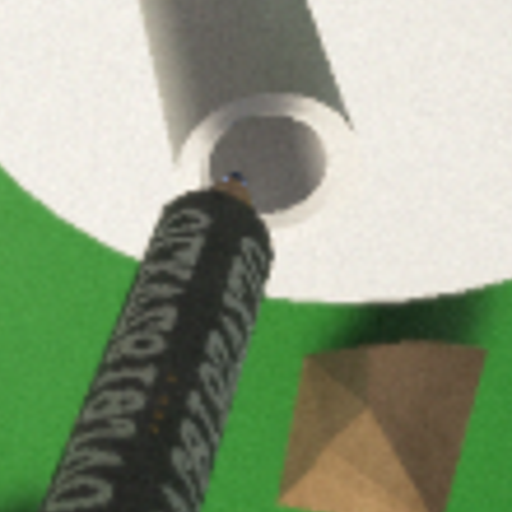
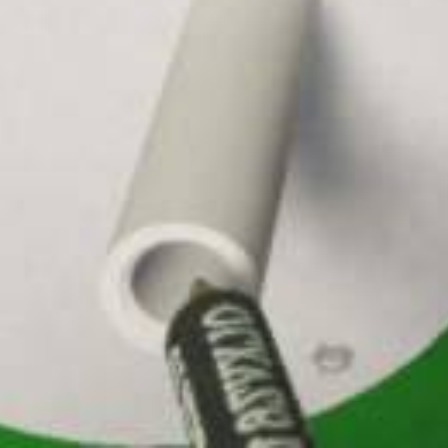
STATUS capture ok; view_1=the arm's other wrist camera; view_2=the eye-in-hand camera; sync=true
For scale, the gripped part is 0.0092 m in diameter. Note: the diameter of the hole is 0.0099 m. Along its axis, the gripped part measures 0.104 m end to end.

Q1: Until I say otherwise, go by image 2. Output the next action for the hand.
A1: Tilt the gripped part's rear end 14° to the left and 17° away from the viewer, pivoting on its leading end. Move the gripped part 1.5 mm to the left and 2.7 mm away from the viewer. Then guide it straight in.
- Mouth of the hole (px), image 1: [270, 171]
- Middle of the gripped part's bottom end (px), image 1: [237, 177]
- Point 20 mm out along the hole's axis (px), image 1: [320, 346]
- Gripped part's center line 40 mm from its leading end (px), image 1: [135, 467]
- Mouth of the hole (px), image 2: [180, 291]
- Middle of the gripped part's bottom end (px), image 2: [198, 283]
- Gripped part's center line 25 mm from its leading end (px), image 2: [243, 419]
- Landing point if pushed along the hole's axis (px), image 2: [201, 271]
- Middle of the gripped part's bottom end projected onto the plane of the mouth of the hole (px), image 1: [234, 164]
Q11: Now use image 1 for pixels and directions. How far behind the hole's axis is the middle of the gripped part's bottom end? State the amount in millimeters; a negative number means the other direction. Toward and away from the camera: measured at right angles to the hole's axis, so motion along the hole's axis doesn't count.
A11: -1.5
